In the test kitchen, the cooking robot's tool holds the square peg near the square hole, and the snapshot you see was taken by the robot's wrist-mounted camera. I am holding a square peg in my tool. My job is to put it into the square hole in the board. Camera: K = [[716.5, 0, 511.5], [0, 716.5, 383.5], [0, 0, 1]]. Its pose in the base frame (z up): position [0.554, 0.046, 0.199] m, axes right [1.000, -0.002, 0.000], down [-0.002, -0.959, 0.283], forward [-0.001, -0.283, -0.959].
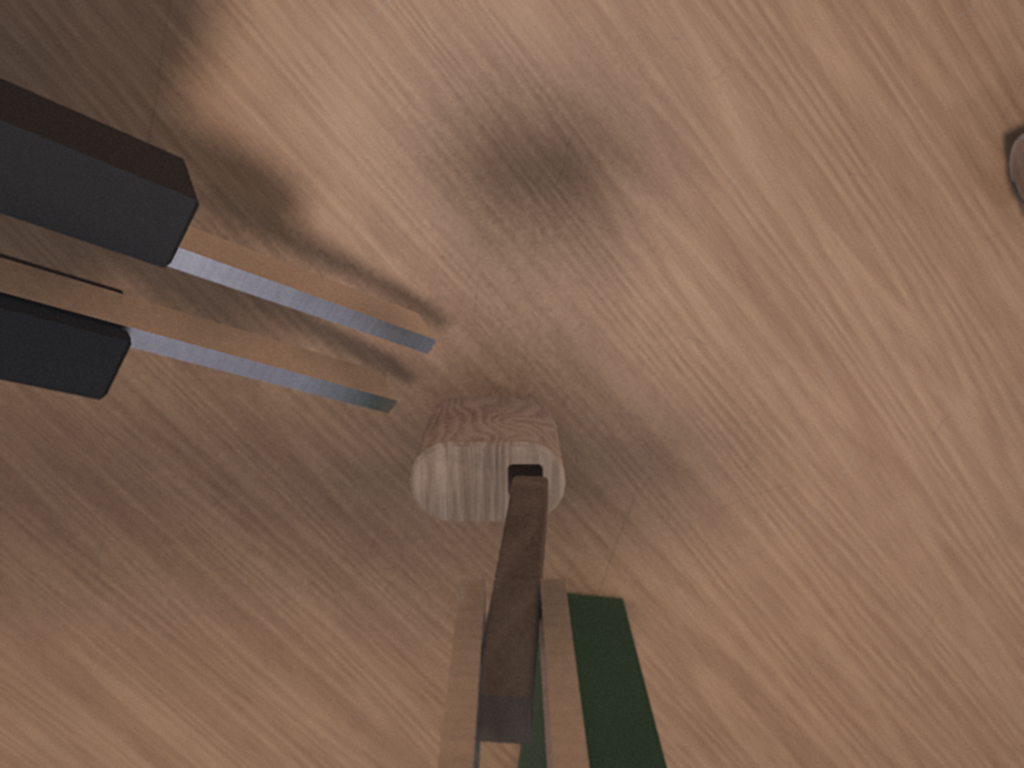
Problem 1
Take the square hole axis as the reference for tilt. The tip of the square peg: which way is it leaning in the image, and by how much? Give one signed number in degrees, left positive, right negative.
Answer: -5°

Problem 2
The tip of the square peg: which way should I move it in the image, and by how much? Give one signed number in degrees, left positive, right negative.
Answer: 5°

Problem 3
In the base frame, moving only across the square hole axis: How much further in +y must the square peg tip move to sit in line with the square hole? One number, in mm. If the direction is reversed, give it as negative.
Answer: -2.5

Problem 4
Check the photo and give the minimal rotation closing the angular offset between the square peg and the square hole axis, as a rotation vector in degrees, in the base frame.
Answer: [-2, 5, 0]

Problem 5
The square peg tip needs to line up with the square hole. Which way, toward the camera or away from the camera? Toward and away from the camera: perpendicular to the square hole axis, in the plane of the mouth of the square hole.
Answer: Away

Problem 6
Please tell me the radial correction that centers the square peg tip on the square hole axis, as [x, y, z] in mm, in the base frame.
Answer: [-1.0, -2.5, 0.0]

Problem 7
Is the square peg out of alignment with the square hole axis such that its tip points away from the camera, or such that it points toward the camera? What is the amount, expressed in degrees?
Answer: Toward, 2°

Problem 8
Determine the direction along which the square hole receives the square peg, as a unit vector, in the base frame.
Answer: [0.00, 0.00, -1.00]

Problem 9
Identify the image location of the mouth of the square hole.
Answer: (525, 481)

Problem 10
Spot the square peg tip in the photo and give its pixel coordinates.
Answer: (530, 492)

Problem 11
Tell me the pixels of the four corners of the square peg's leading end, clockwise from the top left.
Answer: (512, 475), (548, 476), (548, 509), (512, 507)

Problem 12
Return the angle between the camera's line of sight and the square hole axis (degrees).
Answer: 24°

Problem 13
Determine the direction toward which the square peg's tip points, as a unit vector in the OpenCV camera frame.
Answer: [0.08, -0.31, 0.95]

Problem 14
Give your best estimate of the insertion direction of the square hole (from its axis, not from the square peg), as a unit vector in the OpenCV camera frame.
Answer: [0.00, -0.28, 0.96]

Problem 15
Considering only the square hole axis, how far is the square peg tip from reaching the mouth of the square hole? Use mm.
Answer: 11.9 mm

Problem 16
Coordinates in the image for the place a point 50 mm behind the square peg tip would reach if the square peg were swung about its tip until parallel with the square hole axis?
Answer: (538, 624)

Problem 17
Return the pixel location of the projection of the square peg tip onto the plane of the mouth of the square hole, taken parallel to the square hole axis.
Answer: (529, 471)

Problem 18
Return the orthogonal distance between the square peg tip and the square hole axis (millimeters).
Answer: 2.7 mm
